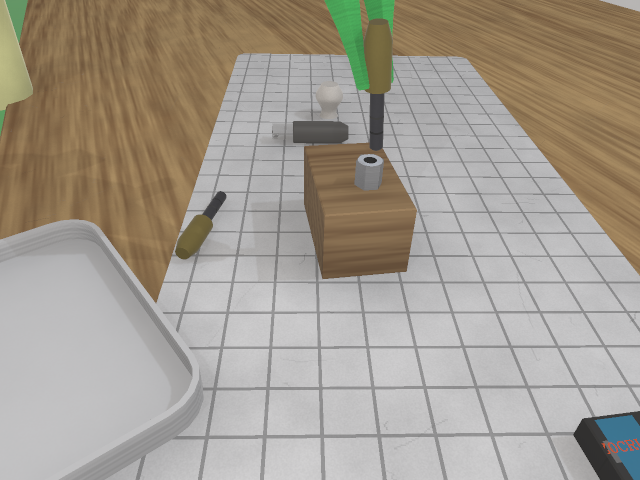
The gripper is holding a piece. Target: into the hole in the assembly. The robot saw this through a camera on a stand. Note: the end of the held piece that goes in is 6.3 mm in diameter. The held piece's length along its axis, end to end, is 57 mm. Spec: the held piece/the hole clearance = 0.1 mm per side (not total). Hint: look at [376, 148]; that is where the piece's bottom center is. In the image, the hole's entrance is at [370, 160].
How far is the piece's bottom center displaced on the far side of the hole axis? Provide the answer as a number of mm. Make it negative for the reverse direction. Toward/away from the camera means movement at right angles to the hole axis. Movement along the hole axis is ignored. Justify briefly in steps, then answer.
Bottom at [376, 148], hole at [370, 160]
Gap along the axis ≈ 8.2 mm
Pushed straight in, it lands at [374, 163]
Its miss has a component of 3.3 px to the near side
Scale that way ≈ 1.0 px/mm
Offset = 3.3 / 1.0 = 3.3 mm
Answer: -3.3
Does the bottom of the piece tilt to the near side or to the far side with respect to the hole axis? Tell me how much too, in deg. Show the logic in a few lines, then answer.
Bottom at [376, 148]
50 mm back along its center line: [378, 40]
If it were straight, that would be at [387, 37]
The difference has a component of 3.2 px to the near side
At about 0.71 px/mm, that's 3.2 / 0.71 = 4.5 mm
Its rear end leans asin(4.5 / 50) = 5° that way, so its bottom points to the far side
Answer: 5 deg to the far side
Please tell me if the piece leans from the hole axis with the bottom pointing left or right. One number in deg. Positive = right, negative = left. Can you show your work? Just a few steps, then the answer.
Bottom at [376, 148]
50 mm back along its center line: [378, 40]
If it were straight, that would be at [387, 37]
The difference has a component of 8.7 px left
At about 2.48 px/mm, that's 8.7 / 2.48 = 3.5 mm
Its rear end leans asin(3.5 / 50) = 4° that way, so its bottom points right
Answer: +4
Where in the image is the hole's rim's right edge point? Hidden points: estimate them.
[377, 160]
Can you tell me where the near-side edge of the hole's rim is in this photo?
[369, 163]
